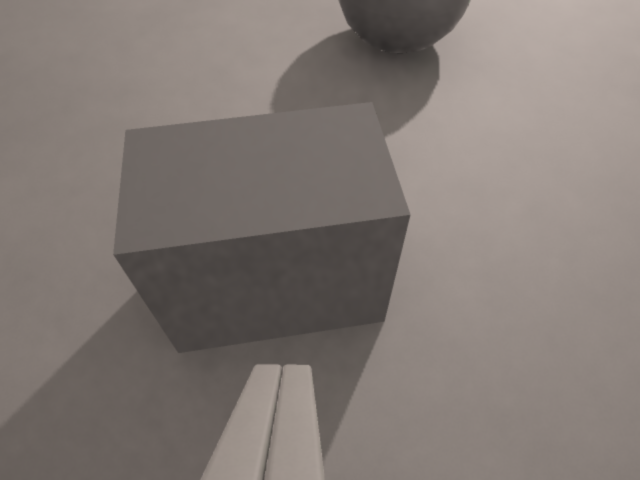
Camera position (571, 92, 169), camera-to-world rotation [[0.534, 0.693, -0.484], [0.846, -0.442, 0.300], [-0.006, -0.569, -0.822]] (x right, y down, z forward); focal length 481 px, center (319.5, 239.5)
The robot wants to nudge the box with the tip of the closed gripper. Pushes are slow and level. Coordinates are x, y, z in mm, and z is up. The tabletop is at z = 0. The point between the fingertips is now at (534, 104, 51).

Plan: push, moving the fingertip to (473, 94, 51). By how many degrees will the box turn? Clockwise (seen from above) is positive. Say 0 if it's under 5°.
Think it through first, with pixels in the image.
The push goes from (283, 387) to (155, 233).
In the image, it goes mostly up.
The center of mass is at (268, 235). Projected to the push's height, it's at (263, 203).
The push's line passes left of the center of mass.
Pushing up, left of the center of mass, turns it clockwise.
Answer: 24

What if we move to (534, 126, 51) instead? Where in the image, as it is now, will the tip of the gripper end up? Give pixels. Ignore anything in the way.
(358, 342)

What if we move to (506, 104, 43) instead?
(237, 316)

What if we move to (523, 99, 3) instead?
(266, 413)

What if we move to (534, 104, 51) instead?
(283, 387)

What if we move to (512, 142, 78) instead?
(366, 193)

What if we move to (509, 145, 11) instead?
(353, 305)
